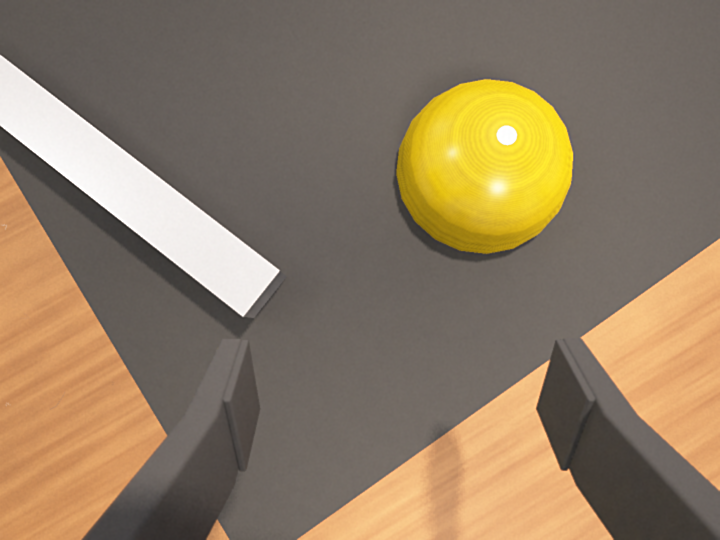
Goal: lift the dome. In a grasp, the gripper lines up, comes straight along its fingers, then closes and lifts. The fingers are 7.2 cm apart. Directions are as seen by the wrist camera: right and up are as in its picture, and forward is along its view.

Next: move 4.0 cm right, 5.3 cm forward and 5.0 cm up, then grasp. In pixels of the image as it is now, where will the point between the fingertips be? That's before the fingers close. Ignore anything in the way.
[496, 204]

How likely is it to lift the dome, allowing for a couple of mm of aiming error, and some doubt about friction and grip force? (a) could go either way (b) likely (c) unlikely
c
